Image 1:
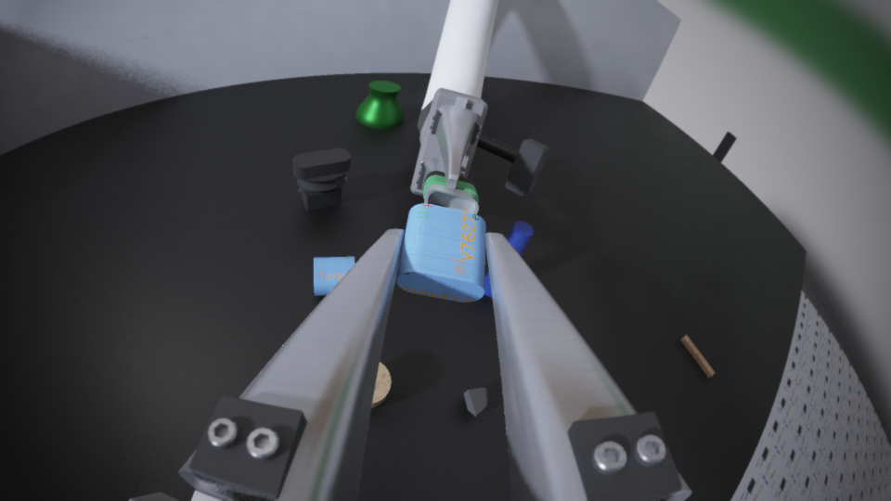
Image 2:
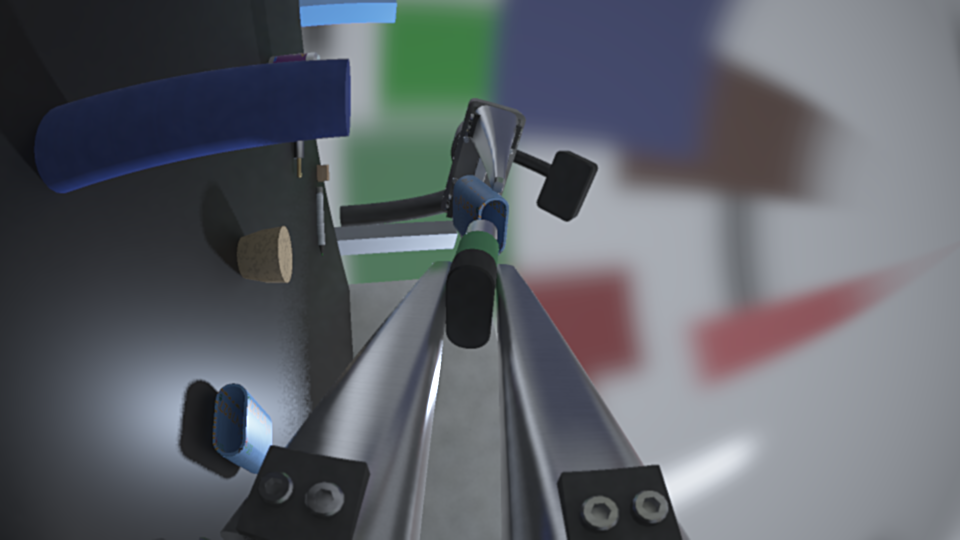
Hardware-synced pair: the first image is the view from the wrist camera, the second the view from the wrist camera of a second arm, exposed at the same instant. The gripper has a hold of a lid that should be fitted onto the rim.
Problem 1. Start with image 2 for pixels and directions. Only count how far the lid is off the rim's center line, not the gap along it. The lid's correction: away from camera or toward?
Toward the camera.
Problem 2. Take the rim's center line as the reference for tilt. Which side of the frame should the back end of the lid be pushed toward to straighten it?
Right
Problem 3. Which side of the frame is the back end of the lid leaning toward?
Left
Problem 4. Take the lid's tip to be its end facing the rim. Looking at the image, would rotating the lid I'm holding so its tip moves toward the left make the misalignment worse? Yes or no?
No
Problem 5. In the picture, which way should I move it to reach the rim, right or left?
left
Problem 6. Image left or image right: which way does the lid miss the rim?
Image right
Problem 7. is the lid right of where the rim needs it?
yes
